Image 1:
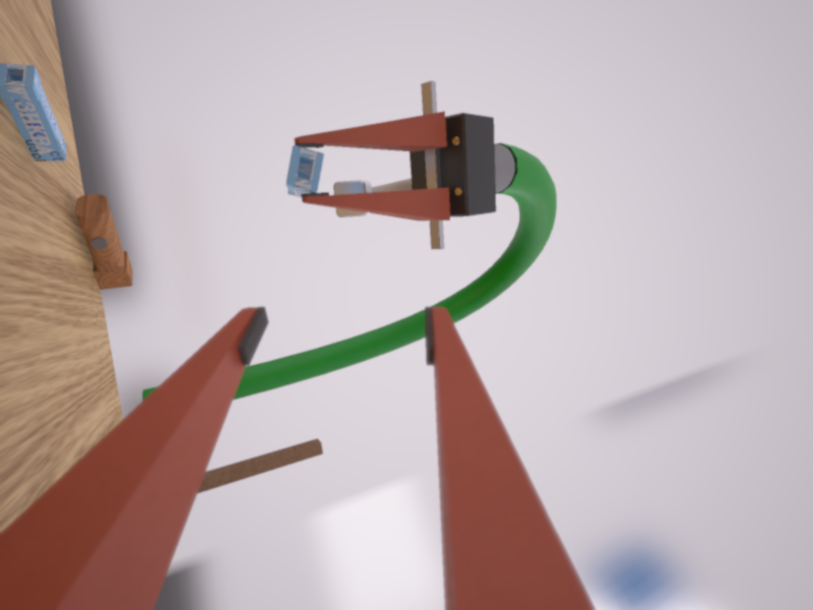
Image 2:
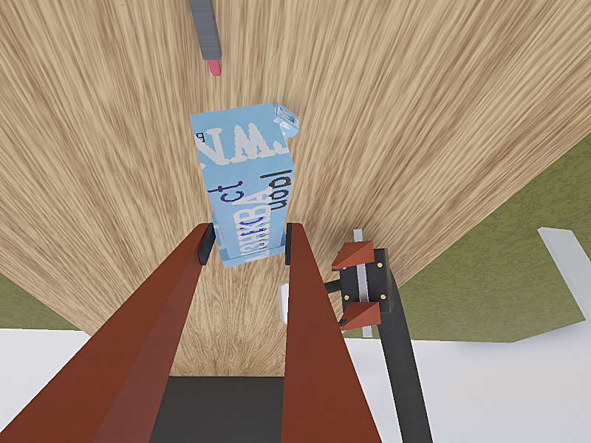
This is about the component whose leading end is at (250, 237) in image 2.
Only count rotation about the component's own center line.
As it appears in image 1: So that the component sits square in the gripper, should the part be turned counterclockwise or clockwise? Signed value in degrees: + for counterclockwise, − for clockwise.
17.4
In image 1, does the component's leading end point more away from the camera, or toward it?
Toward
